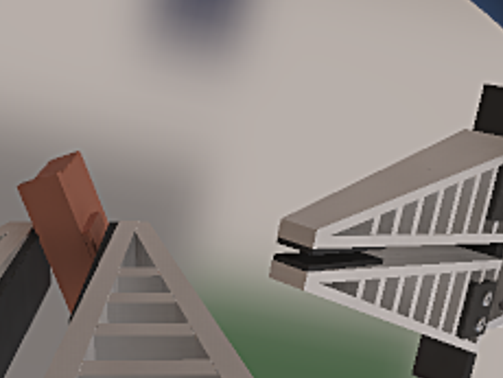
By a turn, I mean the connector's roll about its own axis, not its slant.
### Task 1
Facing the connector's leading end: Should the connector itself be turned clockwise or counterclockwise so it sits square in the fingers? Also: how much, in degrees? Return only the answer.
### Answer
counterclockwise, 18 deg
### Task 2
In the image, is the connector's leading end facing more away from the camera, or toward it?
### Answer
away
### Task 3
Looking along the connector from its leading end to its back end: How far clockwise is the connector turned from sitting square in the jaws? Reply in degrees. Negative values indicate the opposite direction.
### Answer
18
